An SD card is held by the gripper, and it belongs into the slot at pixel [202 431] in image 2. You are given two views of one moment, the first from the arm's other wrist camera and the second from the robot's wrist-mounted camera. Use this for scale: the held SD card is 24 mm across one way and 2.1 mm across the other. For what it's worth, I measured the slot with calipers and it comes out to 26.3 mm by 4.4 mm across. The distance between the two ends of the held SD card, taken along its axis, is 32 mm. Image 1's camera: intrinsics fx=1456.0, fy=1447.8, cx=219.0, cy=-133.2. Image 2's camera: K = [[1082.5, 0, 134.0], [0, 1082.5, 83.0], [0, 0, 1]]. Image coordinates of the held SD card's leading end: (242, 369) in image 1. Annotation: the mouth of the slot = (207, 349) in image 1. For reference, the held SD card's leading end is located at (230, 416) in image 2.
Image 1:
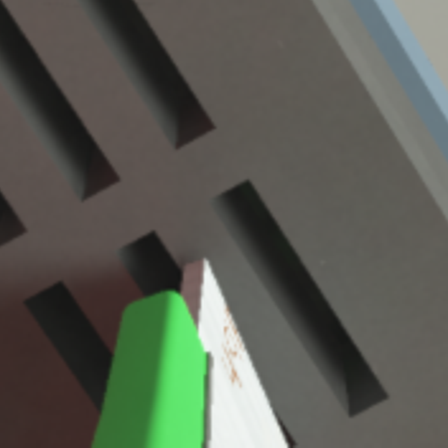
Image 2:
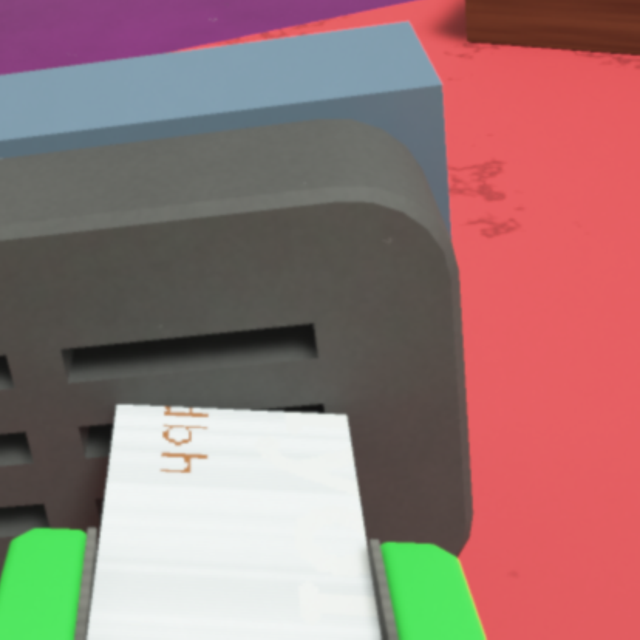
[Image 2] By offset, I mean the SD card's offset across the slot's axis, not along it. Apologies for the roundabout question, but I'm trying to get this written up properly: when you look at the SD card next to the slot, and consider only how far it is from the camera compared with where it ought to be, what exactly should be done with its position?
Move it farther from the camera
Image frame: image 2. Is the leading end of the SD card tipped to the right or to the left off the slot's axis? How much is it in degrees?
Right, 1°
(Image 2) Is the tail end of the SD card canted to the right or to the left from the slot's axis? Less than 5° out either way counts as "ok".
ok
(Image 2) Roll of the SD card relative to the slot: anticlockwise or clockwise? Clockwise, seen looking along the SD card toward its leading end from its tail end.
Clockwise
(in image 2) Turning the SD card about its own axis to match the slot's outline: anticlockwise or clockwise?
Anticlockwise
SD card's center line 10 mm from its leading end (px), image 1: (239, 432)
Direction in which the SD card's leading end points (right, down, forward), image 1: [0.04, -0.22, 0.98]
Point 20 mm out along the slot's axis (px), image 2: (203, 583)
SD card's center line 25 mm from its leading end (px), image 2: (233, 619)
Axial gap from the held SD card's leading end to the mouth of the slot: 0.4 mm
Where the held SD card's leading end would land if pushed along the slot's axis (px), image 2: (230, 414)
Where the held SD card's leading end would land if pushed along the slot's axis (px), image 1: (242, 367)
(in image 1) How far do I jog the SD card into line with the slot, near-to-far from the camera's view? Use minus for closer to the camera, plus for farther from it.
-1.8 mm
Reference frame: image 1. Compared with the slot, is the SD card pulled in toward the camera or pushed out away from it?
Pushed out
